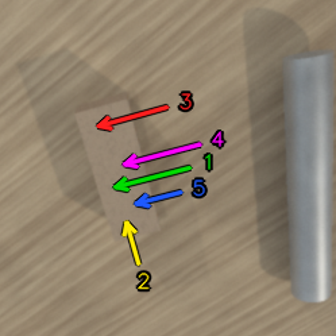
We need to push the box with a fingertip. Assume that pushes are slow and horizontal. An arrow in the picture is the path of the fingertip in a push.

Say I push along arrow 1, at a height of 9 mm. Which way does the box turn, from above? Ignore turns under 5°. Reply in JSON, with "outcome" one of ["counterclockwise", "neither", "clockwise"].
{"outcome": "clockwise"}
